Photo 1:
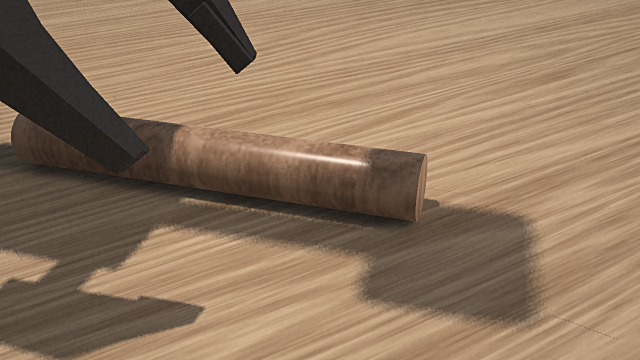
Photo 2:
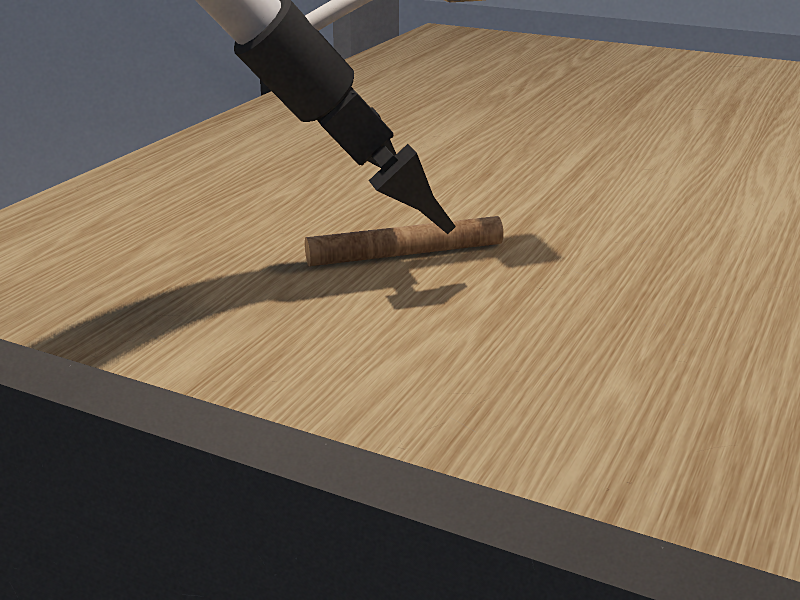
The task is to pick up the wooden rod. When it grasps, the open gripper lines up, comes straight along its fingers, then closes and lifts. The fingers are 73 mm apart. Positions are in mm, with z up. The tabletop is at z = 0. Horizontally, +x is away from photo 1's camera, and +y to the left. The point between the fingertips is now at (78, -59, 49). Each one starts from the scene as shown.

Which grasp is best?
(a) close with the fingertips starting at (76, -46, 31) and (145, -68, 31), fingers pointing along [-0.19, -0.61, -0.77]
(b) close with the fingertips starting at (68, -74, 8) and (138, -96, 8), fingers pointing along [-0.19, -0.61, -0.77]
(b)

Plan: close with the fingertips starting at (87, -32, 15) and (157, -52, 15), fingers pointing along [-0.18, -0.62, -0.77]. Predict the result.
It's held firmly, and lifts cleanly.

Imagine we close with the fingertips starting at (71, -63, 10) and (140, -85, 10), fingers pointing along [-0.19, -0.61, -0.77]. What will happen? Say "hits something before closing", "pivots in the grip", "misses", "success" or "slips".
success

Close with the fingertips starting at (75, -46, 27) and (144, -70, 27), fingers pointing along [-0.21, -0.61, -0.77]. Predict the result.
It slips out as the fingers close.

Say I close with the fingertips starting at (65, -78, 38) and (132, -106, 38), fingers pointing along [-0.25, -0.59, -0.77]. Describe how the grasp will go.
The fingers miss it, and close on air.
